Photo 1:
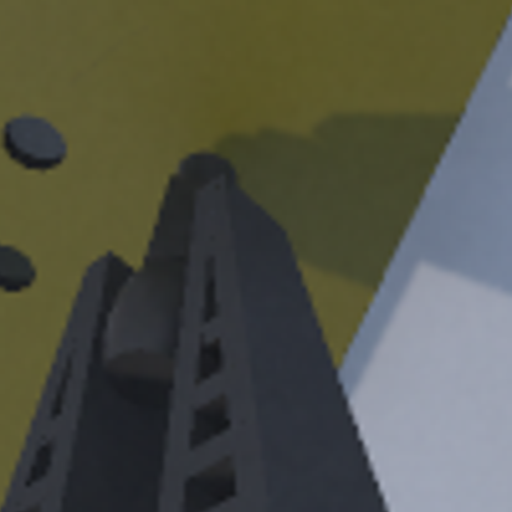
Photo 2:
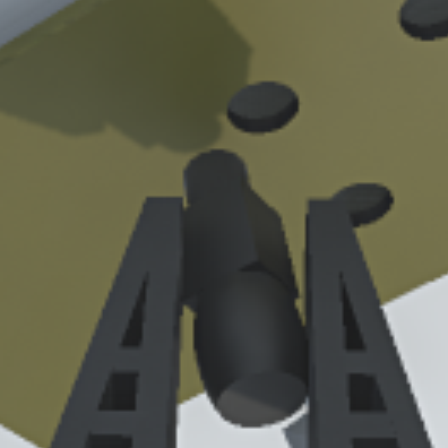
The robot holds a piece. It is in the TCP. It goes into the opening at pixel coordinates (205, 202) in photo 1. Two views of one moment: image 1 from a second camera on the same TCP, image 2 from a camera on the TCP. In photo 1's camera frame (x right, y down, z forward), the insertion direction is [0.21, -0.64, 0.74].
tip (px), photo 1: (207, 174)
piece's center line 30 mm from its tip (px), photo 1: (156, 353)
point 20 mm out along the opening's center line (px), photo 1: (170, 305)
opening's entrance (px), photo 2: (263, 108)
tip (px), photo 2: (214, 172)
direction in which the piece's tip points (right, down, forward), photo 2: [-0.17, -0.73, 0.66]
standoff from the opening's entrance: 4.6 mm
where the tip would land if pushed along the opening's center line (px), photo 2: (209, 143)
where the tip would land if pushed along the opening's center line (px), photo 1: (215, 152)

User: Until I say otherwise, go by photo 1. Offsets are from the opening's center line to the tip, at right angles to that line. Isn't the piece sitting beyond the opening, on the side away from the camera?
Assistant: No

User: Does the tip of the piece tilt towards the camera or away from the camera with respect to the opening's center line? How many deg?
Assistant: towards, 3°

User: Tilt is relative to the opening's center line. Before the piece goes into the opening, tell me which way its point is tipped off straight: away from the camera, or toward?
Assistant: Toward

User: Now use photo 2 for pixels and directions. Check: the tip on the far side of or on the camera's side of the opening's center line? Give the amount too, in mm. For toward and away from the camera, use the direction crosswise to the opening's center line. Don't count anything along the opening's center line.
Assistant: far side, 4.4 mm

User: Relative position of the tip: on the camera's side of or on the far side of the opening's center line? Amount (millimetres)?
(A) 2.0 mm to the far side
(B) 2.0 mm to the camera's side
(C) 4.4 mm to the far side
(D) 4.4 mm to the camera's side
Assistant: C
